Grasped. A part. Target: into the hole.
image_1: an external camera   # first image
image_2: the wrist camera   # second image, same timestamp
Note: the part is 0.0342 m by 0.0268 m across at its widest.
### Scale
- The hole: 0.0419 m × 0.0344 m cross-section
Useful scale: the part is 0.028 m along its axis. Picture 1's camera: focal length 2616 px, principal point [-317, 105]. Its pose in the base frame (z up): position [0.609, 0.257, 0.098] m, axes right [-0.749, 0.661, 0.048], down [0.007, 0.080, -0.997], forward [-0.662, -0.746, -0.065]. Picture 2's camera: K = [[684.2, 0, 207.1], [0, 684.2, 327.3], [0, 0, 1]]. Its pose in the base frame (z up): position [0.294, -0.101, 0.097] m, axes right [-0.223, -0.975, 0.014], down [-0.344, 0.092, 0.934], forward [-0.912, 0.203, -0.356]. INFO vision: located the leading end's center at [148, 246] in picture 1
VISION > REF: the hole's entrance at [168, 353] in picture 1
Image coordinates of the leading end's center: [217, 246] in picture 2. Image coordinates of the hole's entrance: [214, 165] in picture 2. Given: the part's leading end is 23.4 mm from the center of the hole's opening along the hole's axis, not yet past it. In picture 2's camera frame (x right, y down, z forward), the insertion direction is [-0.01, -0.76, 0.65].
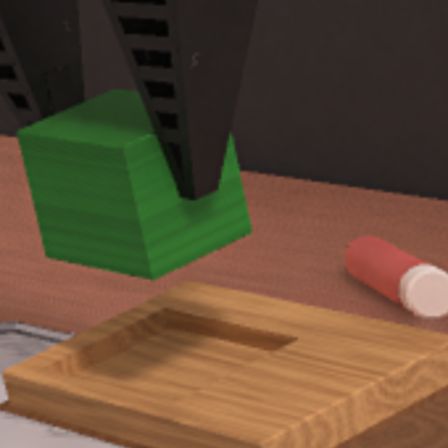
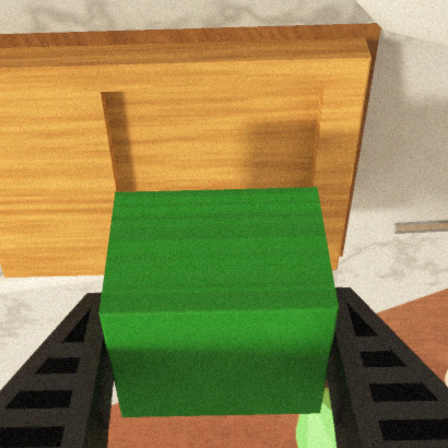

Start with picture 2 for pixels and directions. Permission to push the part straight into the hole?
Yes. It's lined up and straight, so guide it straight in.
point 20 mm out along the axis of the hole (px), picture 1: [148, 264]
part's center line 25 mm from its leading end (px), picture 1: [122, 132]
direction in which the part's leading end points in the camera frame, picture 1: [0.25, 0.94, 0.23]
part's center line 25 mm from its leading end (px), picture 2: [219, 352]
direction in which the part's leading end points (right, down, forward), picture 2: [-0.01, -0.76, 0.65]
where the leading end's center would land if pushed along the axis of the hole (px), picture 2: [215, 169]
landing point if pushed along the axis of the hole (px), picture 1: [171, 351]

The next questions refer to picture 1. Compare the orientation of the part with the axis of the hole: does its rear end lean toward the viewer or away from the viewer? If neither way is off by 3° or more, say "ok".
ok

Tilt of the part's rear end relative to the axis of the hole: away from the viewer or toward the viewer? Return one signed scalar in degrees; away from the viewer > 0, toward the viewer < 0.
0

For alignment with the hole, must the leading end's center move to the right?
no

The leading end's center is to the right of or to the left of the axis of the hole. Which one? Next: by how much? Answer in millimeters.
right, 0.7 mm
